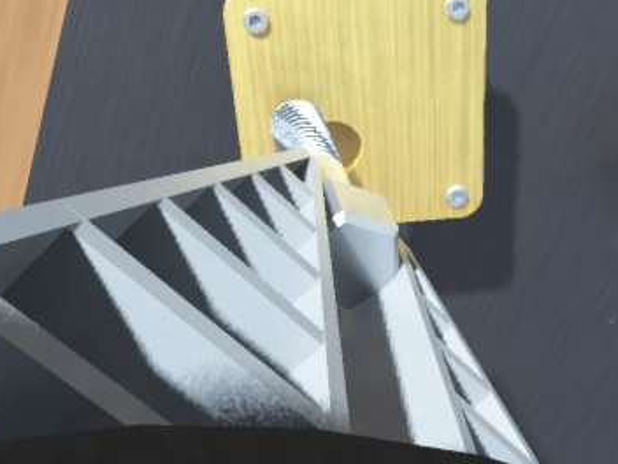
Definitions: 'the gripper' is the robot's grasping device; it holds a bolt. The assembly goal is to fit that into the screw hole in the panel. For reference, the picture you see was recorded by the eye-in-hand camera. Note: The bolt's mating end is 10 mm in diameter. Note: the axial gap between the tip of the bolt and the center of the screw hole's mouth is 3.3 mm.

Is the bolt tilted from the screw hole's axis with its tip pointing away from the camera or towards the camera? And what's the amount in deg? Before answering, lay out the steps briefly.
Tip at x=296, y=123
30 mm back along its center line: x=328, y=214
If it were straight, that would be at x=299, y=189
The difference has a component of 29.8 px away from the camera
At about 6.03 px/mm, that's 29.8 / 6.03 = 4.9 mm
Its tail end leans asin(4.9 / 30) = 9° that way, so its tip points towards the camera
So: Towards, 9°
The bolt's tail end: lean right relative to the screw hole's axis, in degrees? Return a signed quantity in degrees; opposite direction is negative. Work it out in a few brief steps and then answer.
Tip at x=296, y=123
30 mm back along its center line: x=328, y=214
If it were straight, that would be at x=299, y=189
The difference has a component of 25.8 px right
At about 6.65 px/mm, that's 25.8 / 6.65 = 3.9 mm
Its tail end leans asin(3.9 / 30) = 7° that way, so its tip points left
So: 7
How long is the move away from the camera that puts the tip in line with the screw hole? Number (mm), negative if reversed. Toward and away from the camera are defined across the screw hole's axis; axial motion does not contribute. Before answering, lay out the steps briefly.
Tip at x=296, y=123, screw hole at x=332, y=149
Gap along the axis ≈ 3.3 mm
Pushed straight in, it lands at x=296, y=117
Its miss has a component of 35.9 px towards the camera
Scale that way ≈ 5.03 px/mm
Offset = 35.9 / 5.03 = 7.1 mm
So: 7.1
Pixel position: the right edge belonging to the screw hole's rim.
x=362, y=146
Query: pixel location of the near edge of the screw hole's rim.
x=329, y=121
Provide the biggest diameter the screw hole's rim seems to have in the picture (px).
60 px
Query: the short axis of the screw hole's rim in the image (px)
56 px
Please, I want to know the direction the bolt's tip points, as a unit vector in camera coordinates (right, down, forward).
[-0.24, -0.57, 0.79]
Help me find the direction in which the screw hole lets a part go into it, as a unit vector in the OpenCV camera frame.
[-0.10, -0.45, 0.89]
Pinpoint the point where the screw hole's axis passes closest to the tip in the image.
x=333, y=156
